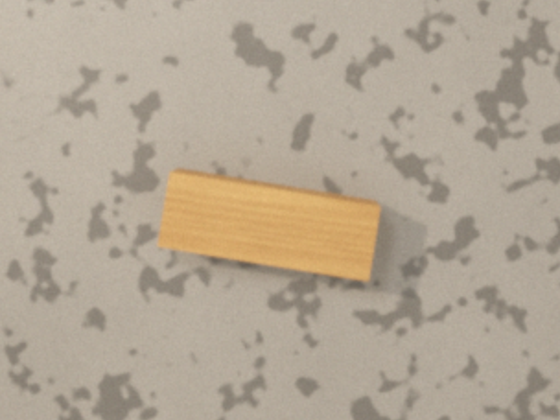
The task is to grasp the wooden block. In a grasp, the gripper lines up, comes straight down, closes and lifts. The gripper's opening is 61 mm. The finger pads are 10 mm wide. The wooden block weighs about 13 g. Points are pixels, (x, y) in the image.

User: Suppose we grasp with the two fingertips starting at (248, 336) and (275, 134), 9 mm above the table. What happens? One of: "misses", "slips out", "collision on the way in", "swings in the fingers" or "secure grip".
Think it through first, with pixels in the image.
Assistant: Way in: clear.
The fingers overlap it by 6 mm from their tips.
Width at the pads: 21 mm
Once gripped, the pads press on it head-on.
Weight: about 13 g
Center of mass: (270, 222), 2 mm horizontally from the middle of where it's gripped
The pads can hold that.
Answer: secure grip
